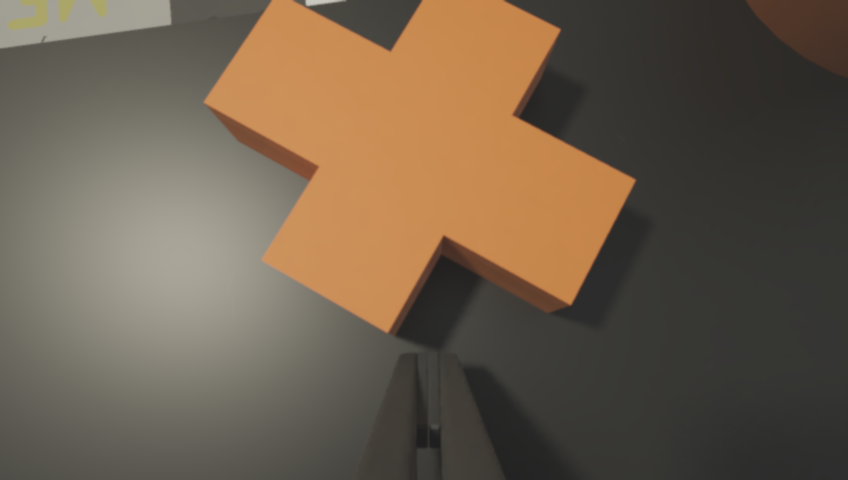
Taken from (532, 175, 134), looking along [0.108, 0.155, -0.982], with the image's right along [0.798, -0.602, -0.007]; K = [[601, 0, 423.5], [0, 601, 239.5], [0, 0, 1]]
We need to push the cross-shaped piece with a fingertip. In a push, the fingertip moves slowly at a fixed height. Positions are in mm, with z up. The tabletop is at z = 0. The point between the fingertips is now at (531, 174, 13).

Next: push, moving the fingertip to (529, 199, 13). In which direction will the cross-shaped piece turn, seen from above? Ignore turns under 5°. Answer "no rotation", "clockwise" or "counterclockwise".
clockwise
